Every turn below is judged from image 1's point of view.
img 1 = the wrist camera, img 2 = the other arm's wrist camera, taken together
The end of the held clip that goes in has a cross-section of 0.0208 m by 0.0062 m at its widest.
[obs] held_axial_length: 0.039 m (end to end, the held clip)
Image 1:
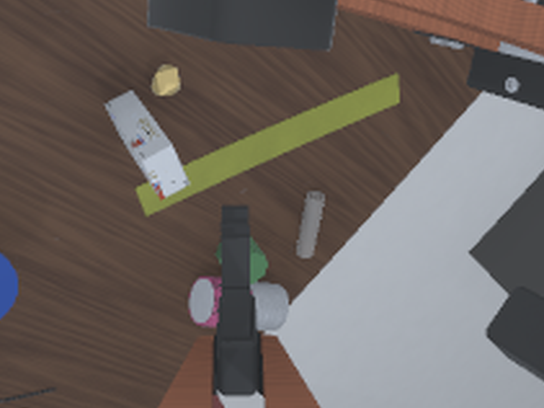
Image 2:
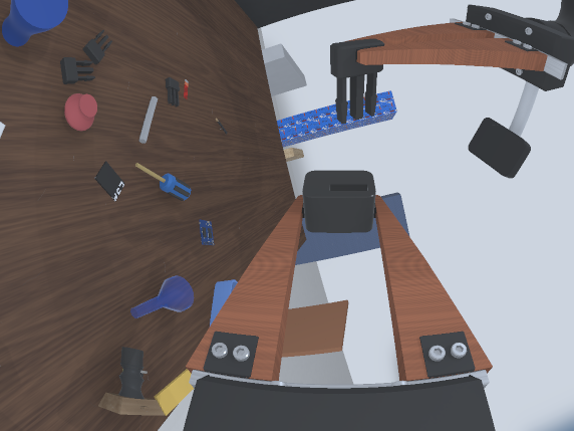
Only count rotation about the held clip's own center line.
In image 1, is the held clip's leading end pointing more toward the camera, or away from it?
toward
